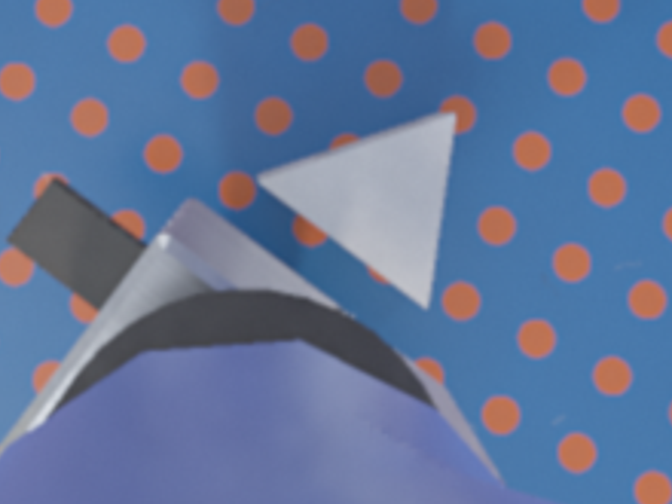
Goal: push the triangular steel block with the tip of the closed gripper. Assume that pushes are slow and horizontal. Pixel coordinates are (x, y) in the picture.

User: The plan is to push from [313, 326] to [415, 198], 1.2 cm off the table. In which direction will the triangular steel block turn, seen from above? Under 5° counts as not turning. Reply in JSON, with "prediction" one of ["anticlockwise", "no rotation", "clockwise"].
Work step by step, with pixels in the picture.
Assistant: In the picture, it goes mostly up.
The center of mass is at [375, 196].
The push's line passes right of the center of mass.
Pushing up, right of the center of mass, turns it counterclockwise.
Answer: {"prediction": "anticlockwise"}
